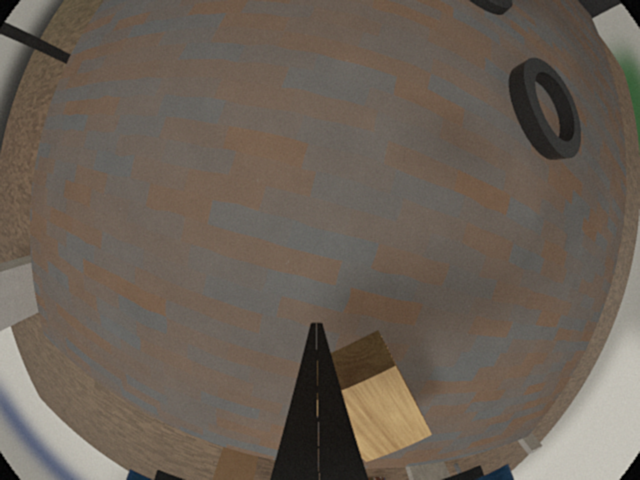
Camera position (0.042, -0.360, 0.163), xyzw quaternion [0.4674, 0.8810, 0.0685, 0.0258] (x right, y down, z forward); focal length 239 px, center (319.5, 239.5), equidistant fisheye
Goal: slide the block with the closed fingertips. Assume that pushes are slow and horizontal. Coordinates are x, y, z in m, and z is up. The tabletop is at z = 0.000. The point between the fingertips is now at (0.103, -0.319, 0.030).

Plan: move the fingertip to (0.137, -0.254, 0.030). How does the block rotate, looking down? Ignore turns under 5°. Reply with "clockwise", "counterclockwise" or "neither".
neither

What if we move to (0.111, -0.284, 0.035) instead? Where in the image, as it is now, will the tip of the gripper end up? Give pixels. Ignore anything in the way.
(353, 362)

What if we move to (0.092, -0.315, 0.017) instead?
(330, 307)
